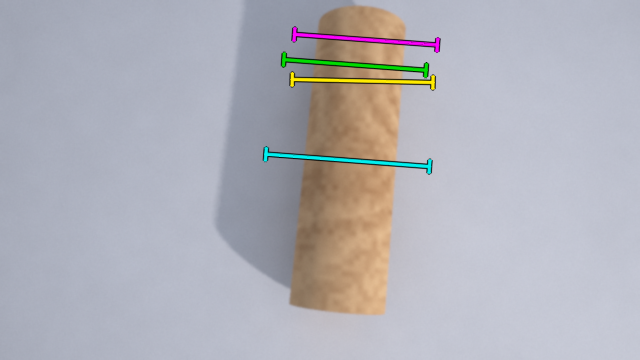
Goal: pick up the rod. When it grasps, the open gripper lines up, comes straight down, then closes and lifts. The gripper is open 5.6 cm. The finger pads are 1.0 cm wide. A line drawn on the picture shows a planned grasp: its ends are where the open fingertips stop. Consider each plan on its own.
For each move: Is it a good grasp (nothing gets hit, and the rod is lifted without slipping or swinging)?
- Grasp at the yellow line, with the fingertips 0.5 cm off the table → Yes.
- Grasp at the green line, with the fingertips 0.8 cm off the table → Yes.
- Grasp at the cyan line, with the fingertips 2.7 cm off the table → No.
